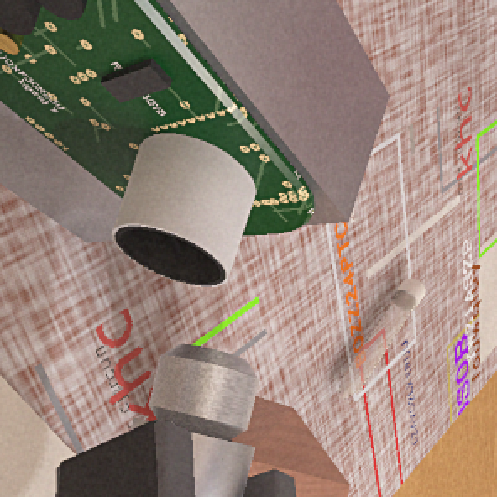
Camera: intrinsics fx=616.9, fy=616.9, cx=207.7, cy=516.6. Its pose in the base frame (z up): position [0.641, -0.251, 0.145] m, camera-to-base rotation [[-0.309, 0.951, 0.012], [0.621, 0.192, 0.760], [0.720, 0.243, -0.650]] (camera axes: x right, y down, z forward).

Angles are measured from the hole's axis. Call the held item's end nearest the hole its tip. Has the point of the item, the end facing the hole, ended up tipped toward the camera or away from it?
Toward the camera
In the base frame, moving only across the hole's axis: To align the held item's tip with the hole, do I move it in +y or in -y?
-y
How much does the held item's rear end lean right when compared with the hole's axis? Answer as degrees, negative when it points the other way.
+5
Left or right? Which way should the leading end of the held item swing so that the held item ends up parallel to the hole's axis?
Right
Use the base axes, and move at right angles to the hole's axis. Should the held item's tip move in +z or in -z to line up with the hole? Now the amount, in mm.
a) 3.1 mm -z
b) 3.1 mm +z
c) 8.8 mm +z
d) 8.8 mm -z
d
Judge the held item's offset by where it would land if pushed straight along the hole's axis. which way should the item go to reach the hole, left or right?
left
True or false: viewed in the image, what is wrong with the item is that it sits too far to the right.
True
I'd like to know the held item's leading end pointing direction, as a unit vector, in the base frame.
[-0.99, -0.14, 0.02]
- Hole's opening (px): [170, 258]
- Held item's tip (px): [213, 353]
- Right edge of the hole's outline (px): [220, 276]
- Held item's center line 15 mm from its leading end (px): [193, 437]
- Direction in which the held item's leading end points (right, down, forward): [0.23, -0.96, -0.14]
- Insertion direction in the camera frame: [0.31, -0.95, -0.01]
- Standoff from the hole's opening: 13.3 mm
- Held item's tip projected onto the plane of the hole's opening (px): [236, 280]
